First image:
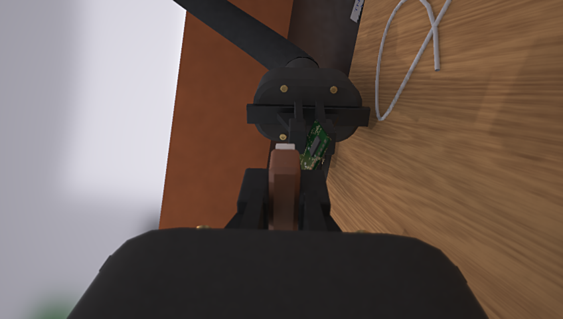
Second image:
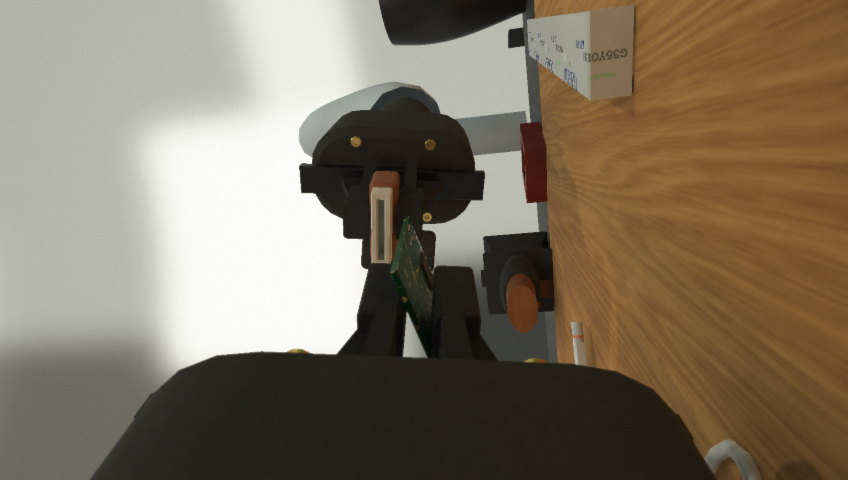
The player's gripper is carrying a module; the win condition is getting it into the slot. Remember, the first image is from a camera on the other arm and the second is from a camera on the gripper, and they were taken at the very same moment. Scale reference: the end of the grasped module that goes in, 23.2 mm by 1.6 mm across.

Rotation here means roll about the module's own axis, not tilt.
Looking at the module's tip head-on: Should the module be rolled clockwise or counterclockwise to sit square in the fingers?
counterclockwise

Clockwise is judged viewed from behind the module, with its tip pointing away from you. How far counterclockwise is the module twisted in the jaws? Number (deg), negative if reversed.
24.3

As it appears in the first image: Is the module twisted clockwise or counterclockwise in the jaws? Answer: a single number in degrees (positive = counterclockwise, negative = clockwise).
-24.3
